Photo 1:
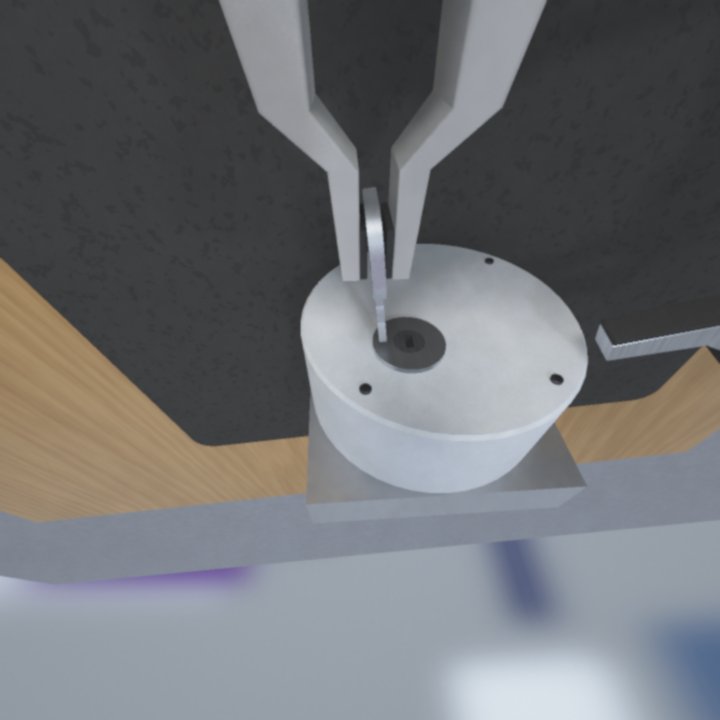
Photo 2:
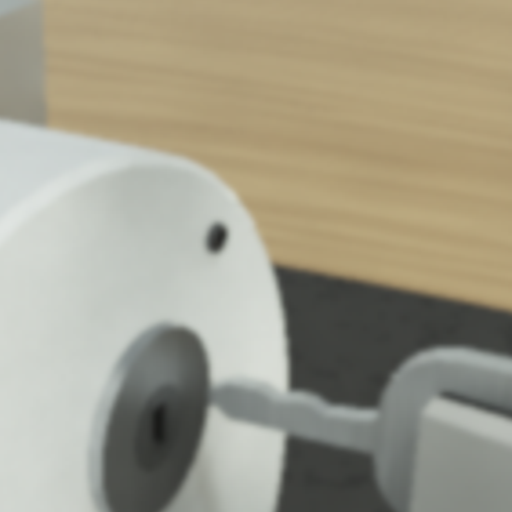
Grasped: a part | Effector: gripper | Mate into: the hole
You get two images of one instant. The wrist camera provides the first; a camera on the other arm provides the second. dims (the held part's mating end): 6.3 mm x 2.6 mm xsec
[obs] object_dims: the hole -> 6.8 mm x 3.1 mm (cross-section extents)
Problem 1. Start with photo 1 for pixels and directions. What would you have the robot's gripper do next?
Swing the part's tail end 7° right, pivoting on its tip. Shift the part 10 mm right and 3 mm away from the camera. Then push it straight in.
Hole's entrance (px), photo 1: [409, 341]
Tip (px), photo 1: [382, 339]
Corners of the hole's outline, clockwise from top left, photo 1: [403, 335], [411, 334], [414, 347], [406, 347]
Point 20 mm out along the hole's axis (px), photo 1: [415, 299]
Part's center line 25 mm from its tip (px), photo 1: [377, 284]
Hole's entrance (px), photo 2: [158, 427]
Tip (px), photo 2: [212, 391]
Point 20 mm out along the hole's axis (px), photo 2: [289, 466]
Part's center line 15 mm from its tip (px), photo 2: [313, 414]
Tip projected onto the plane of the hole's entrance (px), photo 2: [197, 387]
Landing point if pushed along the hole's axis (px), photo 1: [382, 344]

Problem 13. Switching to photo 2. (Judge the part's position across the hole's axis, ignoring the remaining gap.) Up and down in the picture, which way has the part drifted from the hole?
Up

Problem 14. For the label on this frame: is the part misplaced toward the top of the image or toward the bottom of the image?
Top
